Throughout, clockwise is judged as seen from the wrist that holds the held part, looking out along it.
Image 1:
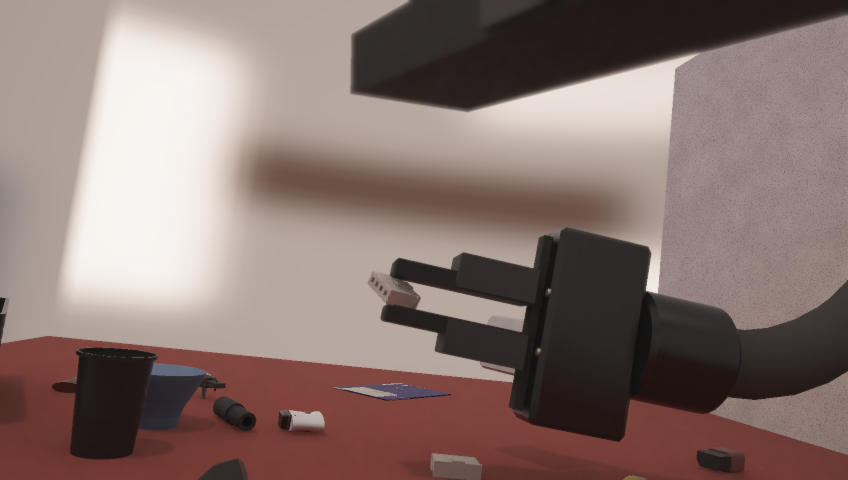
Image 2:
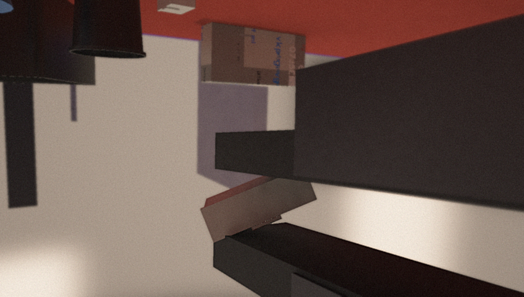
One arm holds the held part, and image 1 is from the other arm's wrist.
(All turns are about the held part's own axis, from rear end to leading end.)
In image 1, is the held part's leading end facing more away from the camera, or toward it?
toward
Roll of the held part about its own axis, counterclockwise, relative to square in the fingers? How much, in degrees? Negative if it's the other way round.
23
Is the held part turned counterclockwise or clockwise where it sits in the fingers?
counterclockwise
